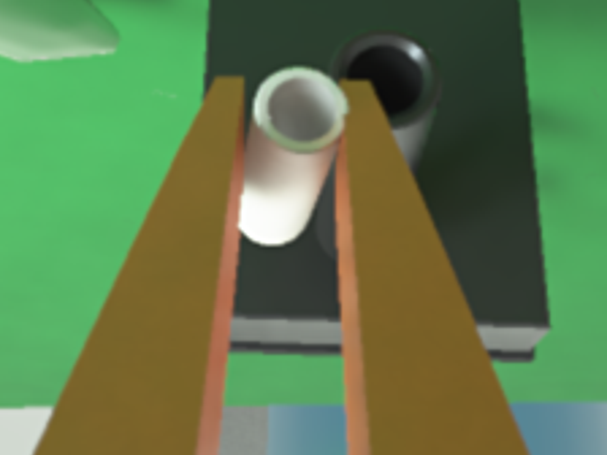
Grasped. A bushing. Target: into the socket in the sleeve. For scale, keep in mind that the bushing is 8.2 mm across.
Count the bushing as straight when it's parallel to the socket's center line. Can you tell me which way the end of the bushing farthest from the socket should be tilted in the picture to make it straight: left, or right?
Left
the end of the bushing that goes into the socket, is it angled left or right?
left
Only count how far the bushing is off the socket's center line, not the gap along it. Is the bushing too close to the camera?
Yes.
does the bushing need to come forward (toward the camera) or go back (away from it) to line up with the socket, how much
back, 17.7 mm
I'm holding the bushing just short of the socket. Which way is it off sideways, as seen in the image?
Left.
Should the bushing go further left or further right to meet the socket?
right
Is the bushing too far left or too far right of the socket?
left
